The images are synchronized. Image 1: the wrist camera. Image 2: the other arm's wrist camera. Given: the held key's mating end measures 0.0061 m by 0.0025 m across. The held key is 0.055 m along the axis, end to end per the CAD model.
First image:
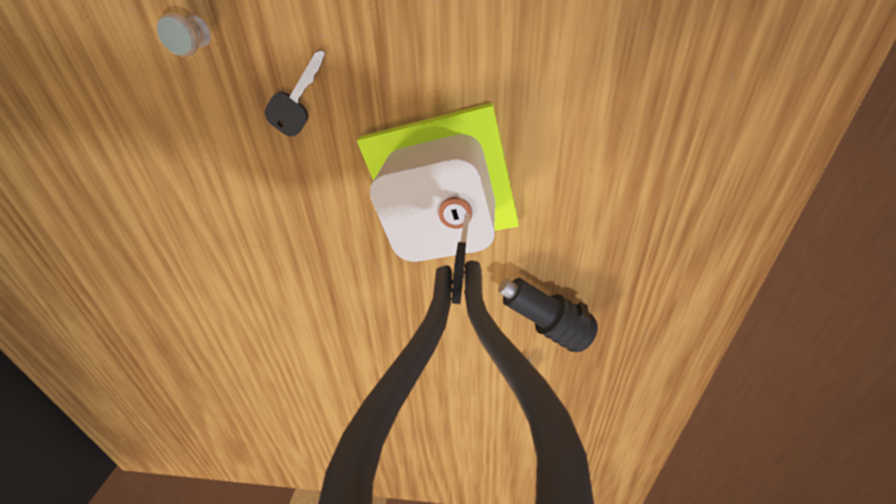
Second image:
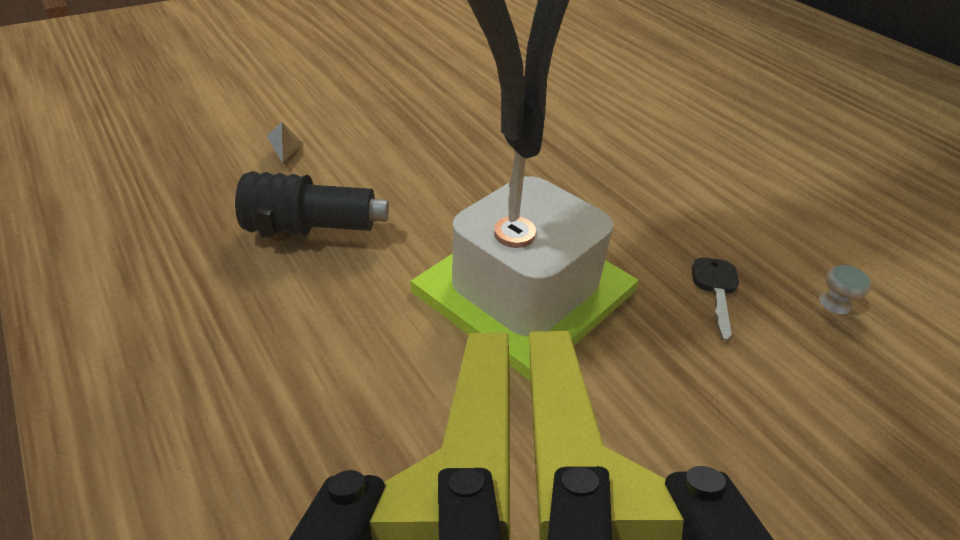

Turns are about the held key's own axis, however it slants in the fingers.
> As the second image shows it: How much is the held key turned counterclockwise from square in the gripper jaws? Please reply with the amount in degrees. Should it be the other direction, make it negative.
-18
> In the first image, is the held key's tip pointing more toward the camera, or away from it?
Away
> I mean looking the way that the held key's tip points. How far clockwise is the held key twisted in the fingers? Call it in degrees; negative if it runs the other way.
+18
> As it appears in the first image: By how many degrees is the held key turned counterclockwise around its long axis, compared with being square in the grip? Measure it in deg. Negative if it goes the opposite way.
-18
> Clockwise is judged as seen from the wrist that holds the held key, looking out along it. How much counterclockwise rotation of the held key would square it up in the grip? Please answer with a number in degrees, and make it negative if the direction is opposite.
+18
